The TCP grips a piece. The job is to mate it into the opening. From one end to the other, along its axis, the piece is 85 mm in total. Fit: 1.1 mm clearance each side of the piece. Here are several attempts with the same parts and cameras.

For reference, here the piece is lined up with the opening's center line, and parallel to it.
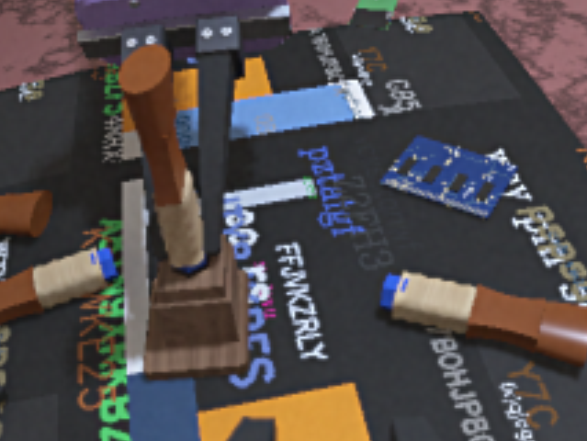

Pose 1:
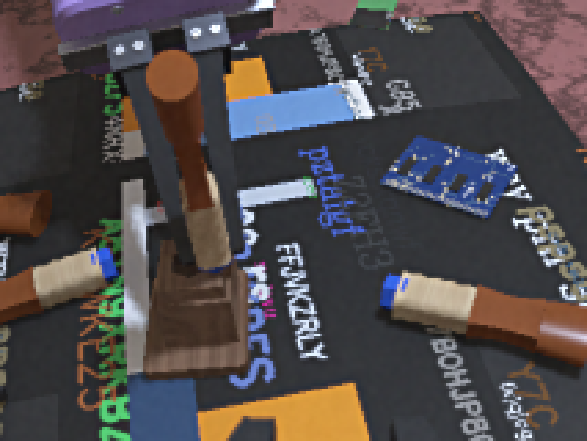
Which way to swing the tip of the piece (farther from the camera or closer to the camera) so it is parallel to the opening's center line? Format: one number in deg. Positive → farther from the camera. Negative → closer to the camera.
-2.5
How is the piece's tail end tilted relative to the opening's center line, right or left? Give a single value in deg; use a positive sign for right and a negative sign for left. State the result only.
-0.8
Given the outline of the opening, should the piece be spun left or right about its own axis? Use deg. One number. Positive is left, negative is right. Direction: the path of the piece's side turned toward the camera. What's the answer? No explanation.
10.7
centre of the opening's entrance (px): (190, 261)
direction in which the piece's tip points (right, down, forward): [0.05, 0.60, 0.80]

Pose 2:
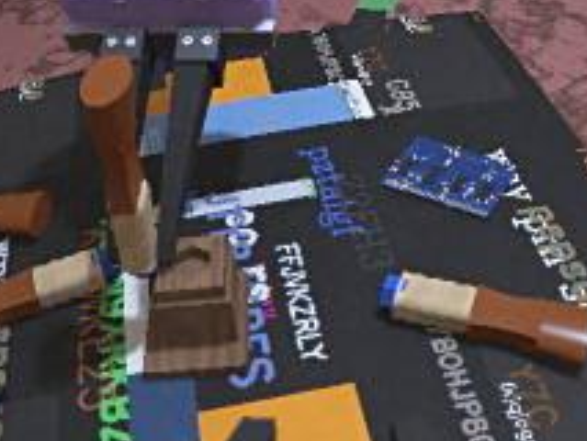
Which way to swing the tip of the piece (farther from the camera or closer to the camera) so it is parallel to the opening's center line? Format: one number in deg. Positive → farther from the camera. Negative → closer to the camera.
-2.6
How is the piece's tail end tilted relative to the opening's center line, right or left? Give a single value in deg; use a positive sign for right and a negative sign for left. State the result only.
4.0
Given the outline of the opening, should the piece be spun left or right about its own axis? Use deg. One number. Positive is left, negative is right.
-1.6
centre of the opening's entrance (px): (190, 261)
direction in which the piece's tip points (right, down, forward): [-0.04, 0.62, 0.78]

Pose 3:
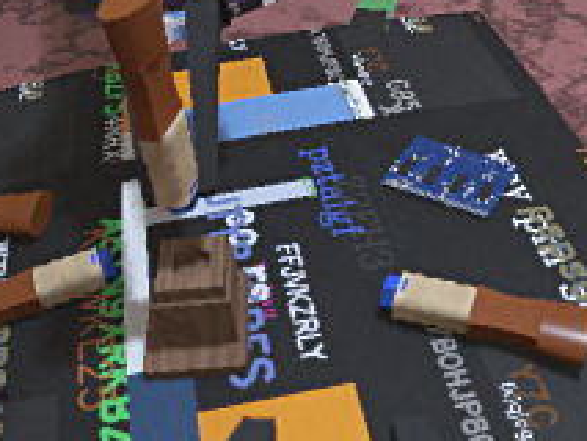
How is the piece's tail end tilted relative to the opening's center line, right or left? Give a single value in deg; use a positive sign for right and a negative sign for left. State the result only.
-1.3
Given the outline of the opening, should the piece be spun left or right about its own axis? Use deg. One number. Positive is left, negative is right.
-17.1
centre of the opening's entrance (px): (190, 261)
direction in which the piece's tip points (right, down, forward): [0.07, 0.63, 0.77]

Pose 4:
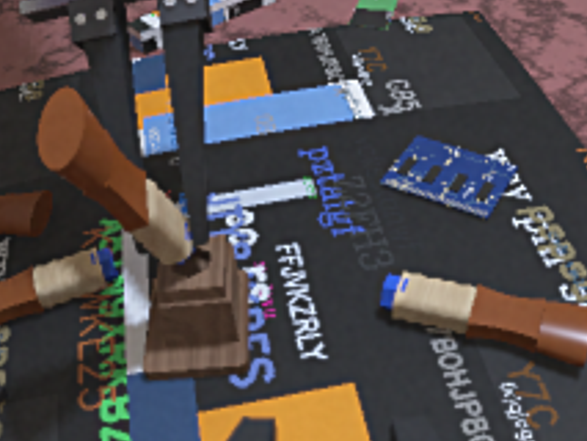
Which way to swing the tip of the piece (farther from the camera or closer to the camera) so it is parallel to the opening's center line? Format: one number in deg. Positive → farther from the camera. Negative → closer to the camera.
-15.9
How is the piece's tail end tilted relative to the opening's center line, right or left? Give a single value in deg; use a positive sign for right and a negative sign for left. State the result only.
-17.5
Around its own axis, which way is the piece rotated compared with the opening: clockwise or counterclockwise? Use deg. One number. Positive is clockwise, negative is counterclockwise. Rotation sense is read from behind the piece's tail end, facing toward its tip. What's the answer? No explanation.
-3.9
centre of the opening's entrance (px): (190, 261)
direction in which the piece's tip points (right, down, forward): [0.25, 0.32, 0.92]

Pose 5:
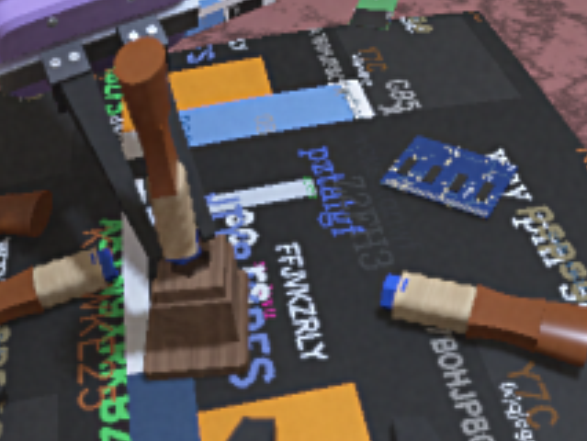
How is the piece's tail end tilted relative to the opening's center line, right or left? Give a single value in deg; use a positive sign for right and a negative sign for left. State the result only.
0.8
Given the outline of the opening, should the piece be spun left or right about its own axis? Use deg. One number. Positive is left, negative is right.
3.8
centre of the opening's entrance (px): (190, 261)
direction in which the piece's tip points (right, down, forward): [0.03, 0.64, 0.77]

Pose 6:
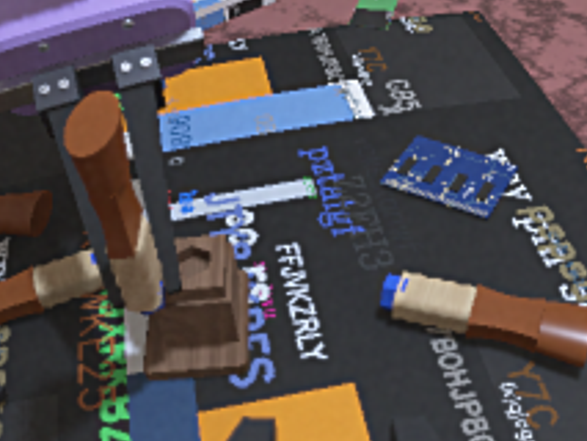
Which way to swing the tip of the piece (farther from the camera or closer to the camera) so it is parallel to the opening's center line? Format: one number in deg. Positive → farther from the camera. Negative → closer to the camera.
-5.2
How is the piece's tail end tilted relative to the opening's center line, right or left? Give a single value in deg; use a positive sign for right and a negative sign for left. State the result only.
0.3
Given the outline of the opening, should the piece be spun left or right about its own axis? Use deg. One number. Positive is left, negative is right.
-1.9
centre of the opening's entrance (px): (190, 261)
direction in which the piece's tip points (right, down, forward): [0.01, 0.57, 0.82]

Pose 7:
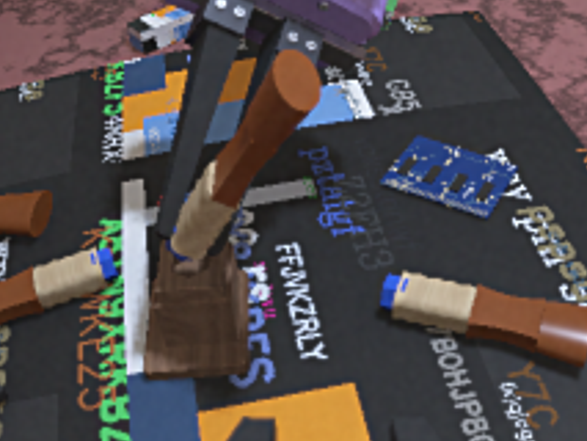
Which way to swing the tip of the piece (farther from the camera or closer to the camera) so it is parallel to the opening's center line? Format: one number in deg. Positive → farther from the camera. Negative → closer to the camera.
-14.3
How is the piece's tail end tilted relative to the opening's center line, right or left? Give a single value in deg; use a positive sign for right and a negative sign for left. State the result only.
31.4
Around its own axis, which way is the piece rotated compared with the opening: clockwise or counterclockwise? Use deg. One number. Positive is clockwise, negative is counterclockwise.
1.9
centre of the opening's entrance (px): (190, 261)
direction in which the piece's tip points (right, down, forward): [-0.52, 0.51, 0.69]
